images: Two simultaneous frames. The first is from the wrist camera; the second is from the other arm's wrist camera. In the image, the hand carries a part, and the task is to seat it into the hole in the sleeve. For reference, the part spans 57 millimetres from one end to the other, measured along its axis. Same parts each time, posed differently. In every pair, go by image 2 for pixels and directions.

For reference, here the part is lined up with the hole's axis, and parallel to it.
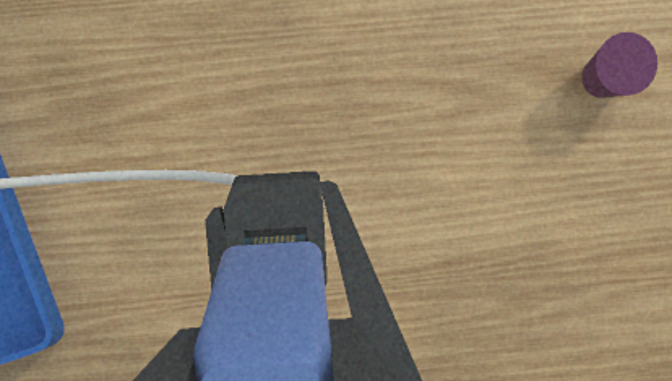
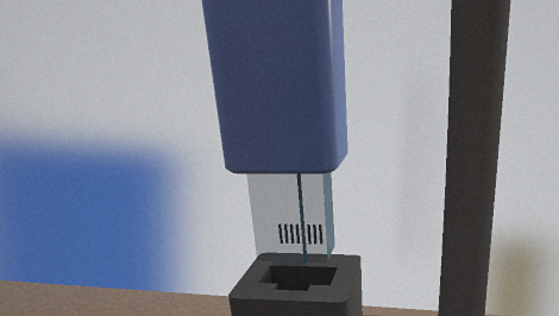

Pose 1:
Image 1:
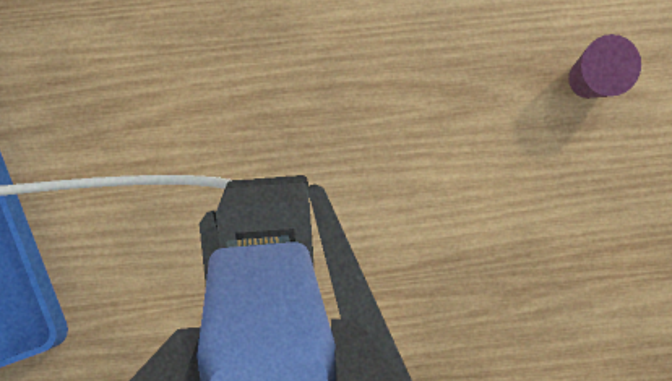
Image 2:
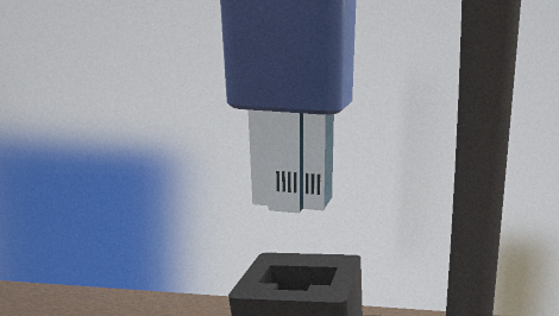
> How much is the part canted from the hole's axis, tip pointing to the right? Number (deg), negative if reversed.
-4

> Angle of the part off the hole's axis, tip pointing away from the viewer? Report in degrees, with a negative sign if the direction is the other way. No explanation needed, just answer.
+1
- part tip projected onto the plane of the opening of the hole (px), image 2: (298, 268)

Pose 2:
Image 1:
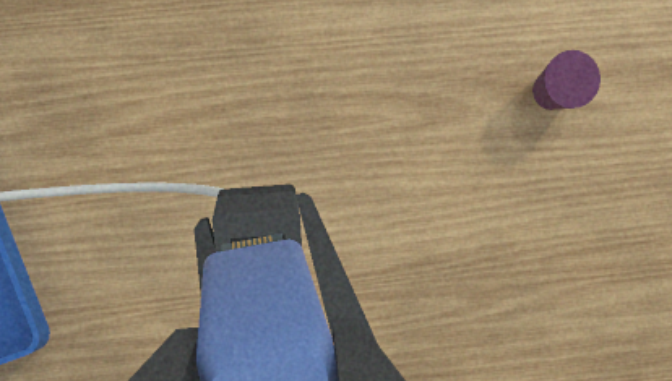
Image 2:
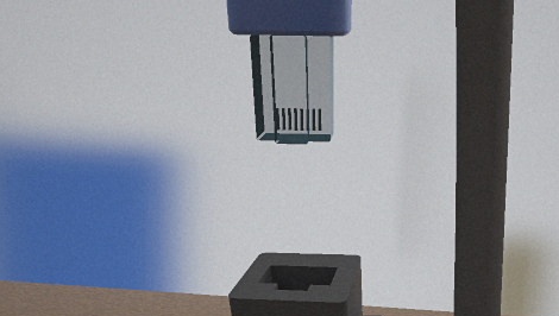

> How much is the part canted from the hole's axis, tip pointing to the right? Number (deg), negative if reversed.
-3

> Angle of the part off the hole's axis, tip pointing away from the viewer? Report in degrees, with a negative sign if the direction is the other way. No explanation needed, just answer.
+1
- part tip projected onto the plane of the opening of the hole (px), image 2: (306, 259)

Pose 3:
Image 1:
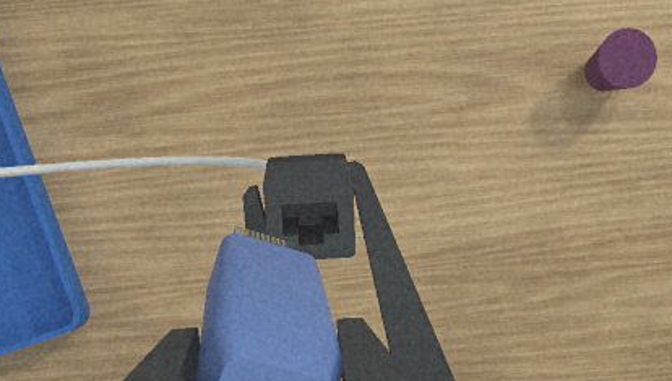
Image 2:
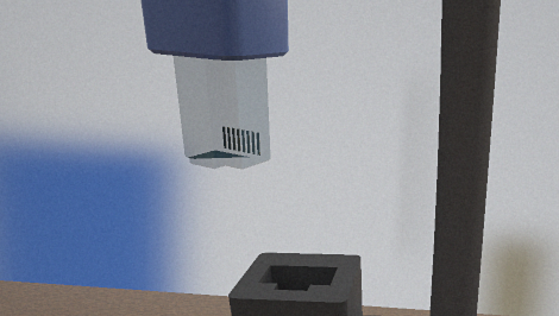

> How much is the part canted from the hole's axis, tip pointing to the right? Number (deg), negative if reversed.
-3

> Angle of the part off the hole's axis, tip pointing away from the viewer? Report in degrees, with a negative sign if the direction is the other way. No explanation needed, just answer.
+2
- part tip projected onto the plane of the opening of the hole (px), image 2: (243, 272)
